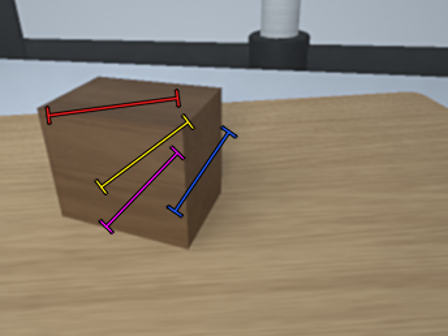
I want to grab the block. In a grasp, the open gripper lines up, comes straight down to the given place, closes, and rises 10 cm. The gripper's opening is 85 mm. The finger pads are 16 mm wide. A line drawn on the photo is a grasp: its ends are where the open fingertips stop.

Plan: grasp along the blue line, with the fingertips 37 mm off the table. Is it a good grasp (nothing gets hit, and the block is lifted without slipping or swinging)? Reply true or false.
true
